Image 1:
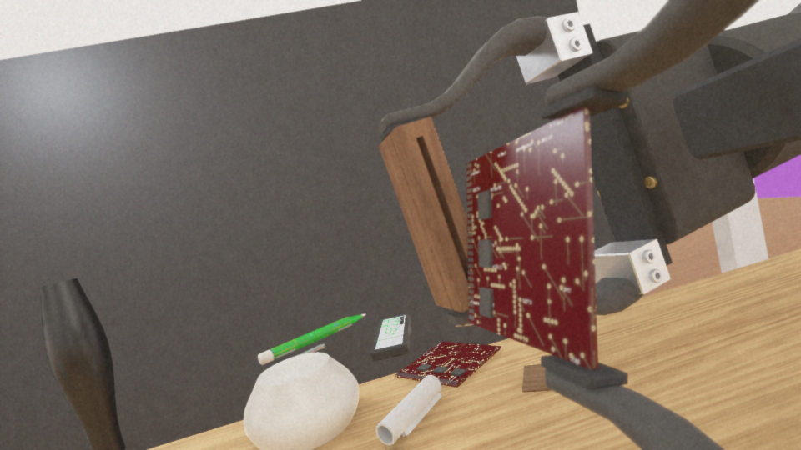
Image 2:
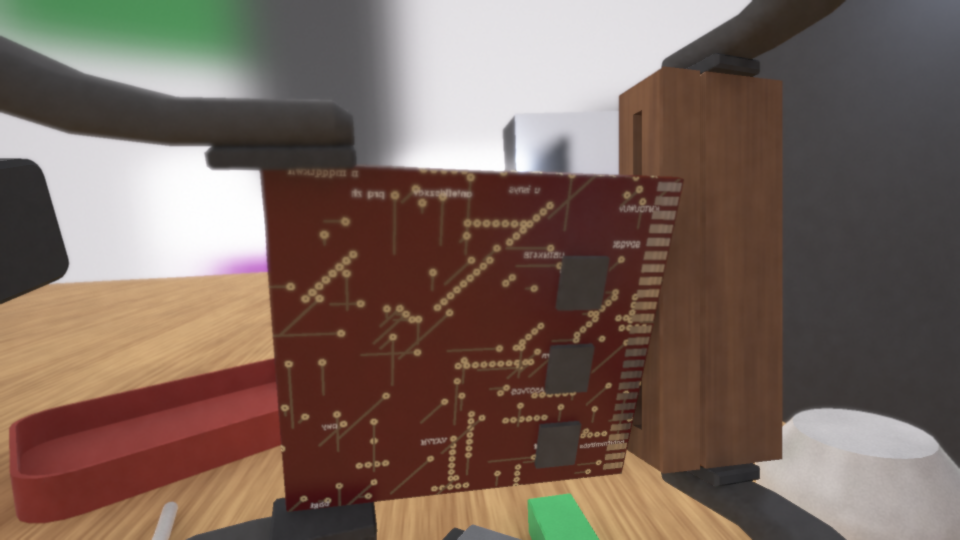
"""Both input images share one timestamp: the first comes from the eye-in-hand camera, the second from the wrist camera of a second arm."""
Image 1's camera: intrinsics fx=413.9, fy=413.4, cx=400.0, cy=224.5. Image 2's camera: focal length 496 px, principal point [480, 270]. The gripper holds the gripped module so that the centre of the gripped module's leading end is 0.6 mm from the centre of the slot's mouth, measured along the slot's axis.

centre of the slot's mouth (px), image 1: [447, 213]
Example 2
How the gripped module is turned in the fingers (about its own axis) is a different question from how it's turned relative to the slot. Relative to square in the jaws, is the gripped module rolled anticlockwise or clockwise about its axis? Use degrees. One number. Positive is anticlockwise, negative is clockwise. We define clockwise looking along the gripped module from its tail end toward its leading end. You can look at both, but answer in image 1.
0
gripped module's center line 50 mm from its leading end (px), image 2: [314, 355]
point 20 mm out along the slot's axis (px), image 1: [475, 205]
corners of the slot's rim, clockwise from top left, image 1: [415, 137], [423, 135], [477, 288], [470, 291]
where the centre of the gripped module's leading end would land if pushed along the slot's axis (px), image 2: [650, 340]
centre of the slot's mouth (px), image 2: [637, 269]
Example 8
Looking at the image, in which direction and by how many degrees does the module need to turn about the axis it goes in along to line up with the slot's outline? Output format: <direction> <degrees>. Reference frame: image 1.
counterclockwise 20
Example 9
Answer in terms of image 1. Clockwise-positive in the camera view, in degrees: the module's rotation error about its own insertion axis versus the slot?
20°
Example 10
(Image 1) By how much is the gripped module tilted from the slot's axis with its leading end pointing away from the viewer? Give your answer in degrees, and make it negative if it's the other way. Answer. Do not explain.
+1
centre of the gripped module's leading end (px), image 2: [647, 340]
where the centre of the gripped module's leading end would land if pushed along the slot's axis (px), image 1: [468, 242]
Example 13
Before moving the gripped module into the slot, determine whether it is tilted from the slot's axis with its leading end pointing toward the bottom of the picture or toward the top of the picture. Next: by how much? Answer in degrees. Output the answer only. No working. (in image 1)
up, 1°
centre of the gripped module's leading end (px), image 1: [469, 242]
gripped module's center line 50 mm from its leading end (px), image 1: [574, 236]
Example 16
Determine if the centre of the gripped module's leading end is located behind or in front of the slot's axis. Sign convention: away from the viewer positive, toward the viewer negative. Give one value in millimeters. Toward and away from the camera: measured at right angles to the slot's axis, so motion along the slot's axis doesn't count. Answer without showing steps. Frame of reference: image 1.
+6
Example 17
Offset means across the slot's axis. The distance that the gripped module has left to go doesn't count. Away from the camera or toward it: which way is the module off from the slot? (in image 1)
away
